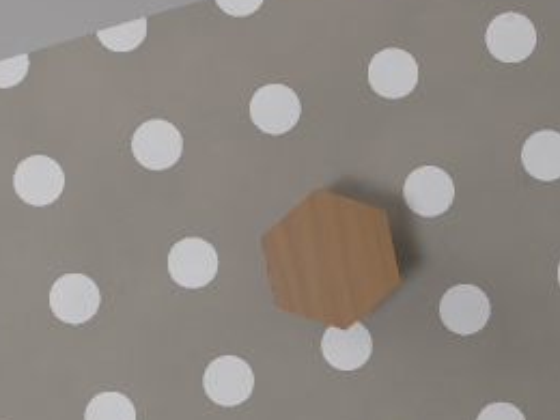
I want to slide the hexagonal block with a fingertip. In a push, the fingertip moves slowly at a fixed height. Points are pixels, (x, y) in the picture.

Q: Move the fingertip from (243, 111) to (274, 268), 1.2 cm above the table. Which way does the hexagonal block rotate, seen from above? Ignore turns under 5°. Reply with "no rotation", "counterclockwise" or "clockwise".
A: counterclockwise
